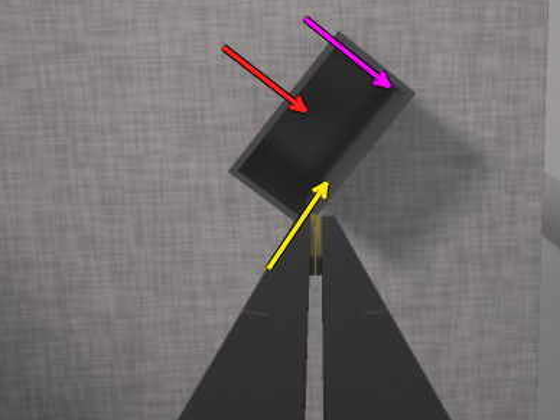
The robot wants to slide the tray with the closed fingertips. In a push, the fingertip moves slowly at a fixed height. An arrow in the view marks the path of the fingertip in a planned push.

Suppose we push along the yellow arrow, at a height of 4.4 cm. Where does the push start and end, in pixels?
From (269, 267) to (325, 183)

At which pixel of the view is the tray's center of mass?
(321, 123)

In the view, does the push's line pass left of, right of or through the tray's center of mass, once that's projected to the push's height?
Right of it

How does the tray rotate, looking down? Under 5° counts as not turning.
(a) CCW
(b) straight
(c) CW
a
